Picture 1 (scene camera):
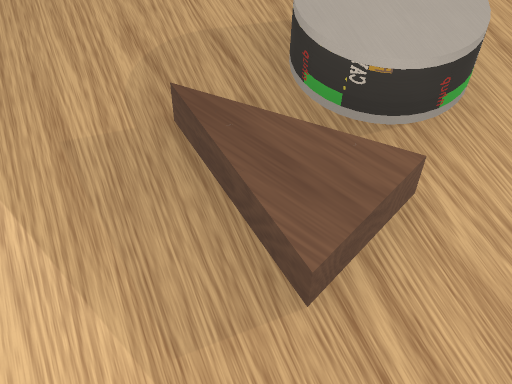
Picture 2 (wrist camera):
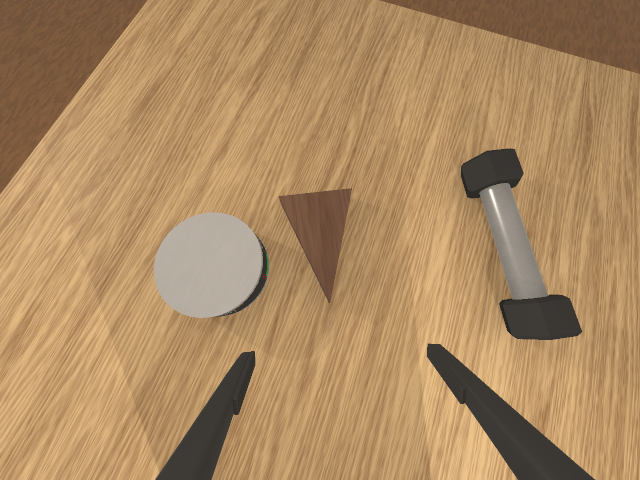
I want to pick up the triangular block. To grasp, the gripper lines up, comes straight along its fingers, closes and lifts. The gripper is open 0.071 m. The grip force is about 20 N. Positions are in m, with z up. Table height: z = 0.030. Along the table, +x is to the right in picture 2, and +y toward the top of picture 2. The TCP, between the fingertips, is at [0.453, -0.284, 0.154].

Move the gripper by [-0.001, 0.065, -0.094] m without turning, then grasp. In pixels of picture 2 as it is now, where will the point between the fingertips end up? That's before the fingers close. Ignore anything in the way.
[327, 249]

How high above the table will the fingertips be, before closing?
0.029 m

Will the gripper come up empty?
Yes

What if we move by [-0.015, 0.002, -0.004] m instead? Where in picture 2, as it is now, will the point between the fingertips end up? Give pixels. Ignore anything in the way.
[306, 345]

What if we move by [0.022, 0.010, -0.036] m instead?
[374, 323]

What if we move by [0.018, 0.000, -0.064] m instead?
[358, 335]

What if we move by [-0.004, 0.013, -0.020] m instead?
[328, 318]
